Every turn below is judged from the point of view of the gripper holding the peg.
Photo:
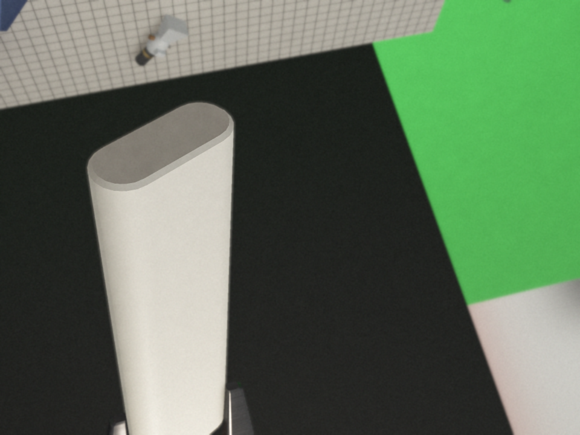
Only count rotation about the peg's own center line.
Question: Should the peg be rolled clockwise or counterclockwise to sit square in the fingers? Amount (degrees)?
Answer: 25° counterclockwise
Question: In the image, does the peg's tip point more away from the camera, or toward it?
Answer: toward
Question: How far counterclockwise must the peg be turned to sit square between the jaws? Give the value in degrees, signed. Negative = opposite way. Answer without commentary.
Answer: 25
